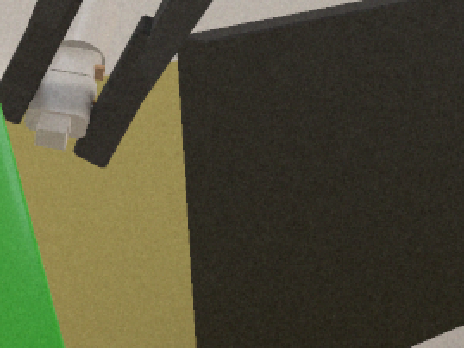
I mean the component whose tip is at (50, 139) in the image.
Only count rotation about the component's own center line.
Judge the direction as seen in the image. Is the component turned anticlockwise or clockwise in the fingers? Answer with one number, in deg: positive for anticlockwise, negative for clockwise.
19
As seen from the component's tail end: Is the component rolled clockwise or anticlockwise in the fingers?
clockwise
